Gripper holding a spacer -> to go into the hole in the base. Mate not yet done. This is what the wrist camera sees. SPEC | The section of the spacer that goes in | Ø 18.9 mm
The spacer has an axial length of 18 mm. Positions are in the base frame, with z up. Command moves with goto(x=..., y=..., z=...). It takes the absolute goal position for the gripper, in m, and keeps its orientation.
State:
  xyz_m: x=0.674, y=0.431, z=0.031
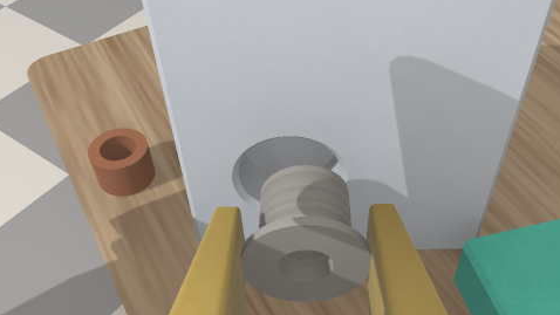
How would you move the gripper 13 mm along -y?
goto(x=0.674, y=0.418, z=0.031)
